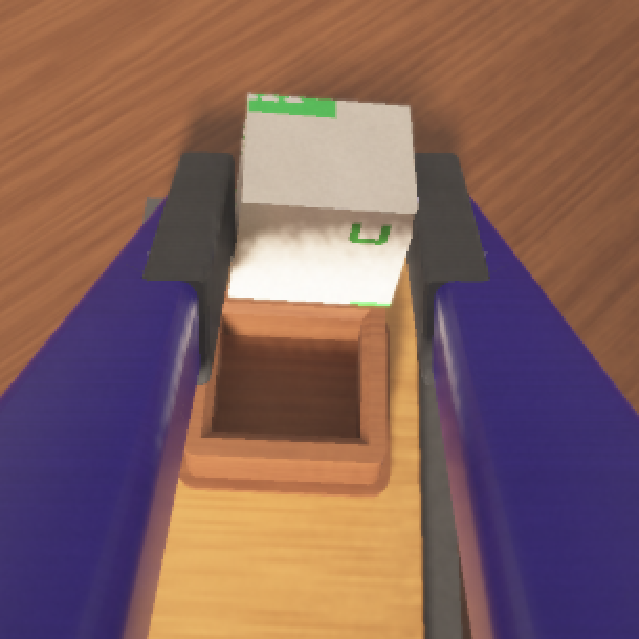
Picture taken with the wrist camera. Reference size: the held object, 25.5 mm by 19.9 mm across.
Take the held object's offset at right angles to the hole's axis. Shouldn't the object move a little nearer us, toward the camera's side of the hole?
Yes
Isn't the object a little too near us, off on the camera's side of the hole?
No
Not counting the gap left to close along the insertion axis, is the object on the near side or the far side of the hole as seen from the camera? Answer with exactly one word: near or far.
far
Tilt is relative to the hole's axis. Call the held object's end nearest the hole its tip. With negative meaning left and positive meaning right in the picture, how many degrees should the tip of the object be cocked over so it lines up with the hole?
4°
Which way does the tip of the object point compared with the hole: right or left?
Left
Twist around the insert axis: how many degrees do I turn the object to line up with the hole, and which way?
2°, clockwise
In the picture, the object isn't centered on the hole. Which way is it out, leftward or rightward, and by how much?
Rightward, 2.2 mm
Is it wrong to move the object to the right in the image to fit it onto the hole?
Yes
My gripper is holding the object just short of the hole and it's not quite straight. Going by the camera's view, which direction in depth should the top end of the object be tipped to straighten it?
Toward the camera
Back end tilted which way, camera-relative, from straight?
Away from the camera.
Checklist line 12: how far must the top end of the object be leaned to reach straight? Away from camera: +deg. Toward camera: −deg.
-7°
